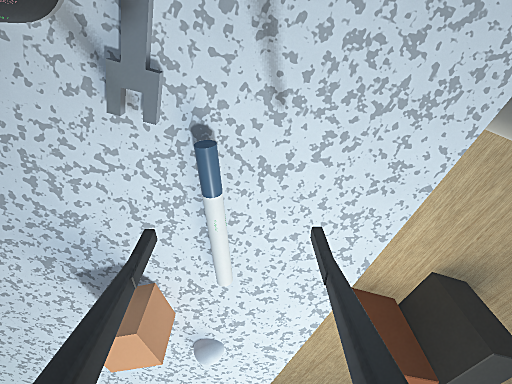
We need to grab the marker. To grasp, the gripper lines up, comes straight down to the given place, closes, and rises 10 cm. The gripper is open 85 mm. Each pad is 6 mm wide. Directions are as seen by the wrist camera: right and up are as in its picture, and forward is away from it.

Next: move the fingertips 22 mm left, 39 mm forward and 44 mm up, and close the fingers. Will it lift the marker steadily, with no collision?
No

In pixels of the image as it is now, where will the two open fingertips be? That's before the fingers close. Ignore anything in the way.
(146, 163) and (268, 161)

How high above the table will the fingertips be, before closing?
15 mm
